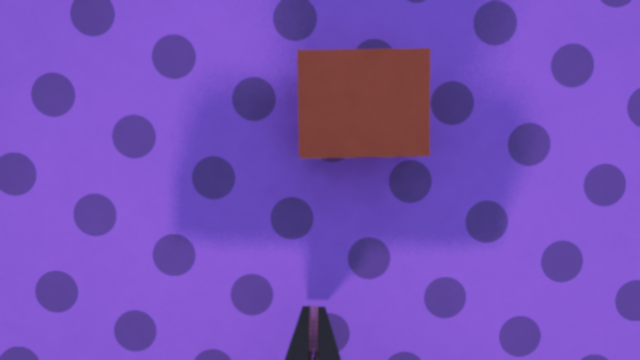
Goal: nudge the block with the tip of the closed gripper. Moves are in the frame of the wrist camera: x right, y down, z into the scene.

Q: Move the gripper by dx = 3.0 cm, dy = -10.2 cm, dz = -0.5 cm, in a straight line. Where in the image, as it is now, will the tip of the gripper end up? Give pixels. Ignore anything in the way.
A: (392, 56)

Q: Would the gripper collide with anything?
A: Yes.
